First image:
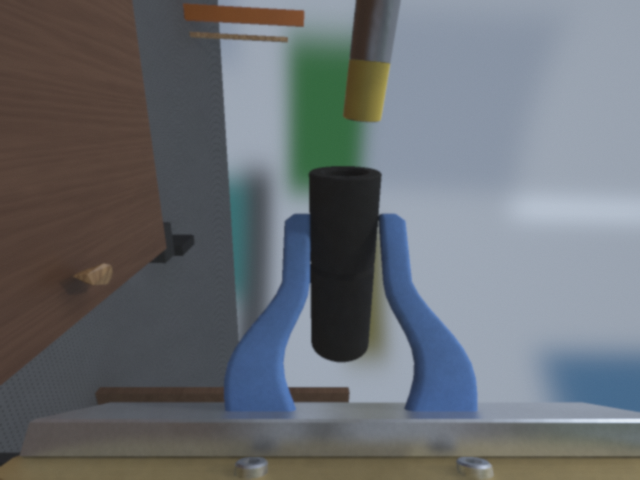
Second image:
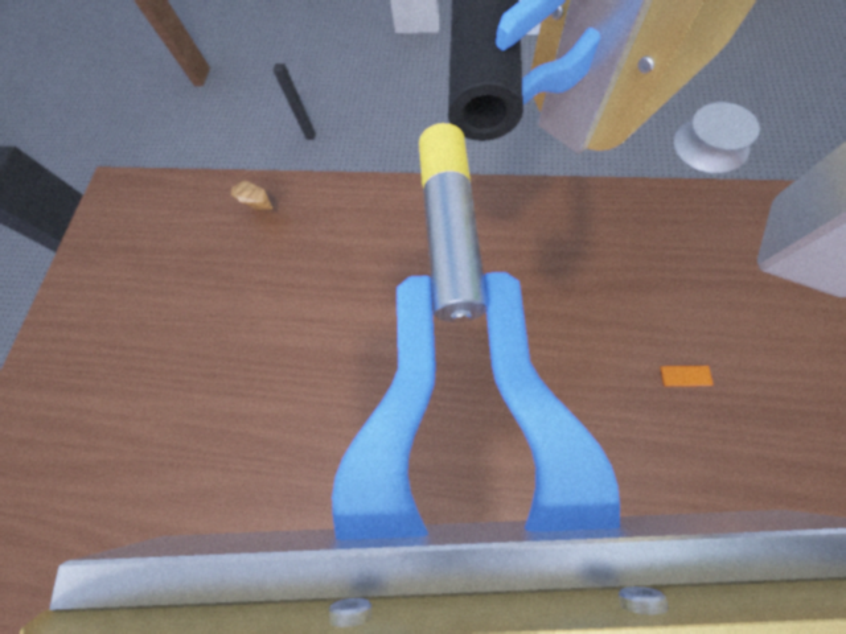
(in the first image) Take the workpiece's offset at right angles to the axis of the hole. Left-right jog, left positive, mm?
3.9 mm

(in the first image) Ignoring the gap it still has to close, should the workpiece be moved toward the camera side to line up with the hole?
Yes

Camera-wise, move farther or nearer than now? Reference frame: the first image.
Nearer

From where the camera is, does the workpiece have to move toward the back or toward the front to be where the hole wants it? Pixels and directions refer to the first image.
front

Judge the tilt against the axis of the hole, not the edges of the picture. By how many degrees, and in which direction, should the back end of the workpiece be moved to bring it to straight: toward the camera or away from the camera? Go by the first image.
6°, away from the camera

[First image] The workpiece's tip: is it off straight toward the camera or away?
Away, by 6°.

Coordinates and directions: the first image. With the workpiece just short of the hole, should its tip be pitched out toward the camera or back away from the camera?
Out toward the camera

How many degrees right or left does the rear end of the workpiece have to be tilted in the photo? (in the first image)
5° left.

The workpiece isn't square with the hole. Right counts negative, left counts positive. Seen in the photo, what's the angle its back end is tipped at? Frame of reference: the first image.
-5°

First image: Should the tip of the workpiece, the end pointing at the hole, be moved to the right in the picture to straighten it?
Yes
